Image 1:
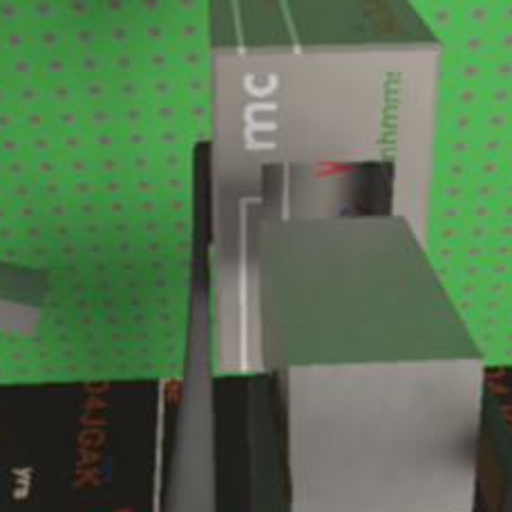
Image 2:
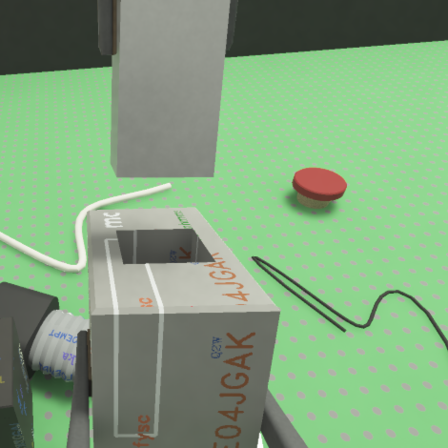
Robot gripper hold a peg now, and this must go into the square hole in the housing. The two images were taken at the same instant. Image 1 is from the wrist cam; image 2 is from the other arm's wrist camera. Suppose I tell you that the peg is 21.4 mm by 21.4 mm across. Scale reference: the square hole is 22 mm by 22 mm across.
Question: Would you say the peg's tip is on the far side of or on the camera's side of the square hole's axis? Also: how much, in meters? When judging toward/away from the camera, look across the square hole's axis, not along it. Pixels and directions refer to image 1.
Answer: Camera's side, 0.001 m
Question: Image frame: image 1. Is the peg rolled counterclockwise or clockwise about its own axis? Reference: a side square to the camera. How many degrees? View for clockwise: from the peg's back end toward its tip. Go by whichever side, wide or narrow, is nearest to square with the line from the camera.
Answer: Clockwise, 17 degrees
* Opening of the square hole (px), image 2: (161, 244)
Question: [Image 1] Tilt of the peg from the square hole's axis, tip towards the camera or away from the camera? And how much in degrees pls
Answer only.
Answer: Away, 3 degrees
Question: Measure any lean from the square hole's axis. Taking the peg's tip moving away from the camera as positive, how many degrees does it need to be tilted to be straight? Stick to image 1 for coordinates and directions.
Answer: -3°
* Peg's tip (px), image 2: (156, 169)
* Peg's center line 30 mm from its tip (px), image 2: (163, 36)
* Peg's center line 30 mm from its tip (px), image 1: (368, 398)
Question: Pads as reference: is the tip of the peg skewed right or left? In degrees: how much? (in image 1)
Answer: Left, 1 degree
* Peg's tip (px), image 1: (330, 283)
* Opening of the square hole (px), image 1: (326, 221)
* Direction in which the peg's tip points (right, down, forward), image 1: [-0.04, -0.33, 0.94]
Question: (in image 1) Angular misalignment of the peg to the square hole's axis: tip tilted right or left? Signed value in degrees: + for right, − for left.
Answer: -2
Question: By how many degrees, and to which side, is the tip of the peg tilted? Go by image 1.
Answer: 2° to the left
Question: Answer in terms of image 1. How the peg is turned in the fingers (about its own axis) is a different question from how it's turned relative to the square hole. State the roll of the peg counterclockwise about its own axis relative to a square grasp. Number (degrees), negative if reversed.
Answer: 0
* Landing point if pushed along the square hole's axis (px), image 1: (315, 221)
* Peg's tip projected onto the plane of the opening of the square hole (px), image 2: (153, 244)
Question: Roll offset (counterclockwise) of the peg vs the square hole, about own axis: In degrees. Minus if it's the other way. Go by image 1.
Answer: 0
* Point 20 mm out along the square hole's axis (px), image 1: (343, 283)
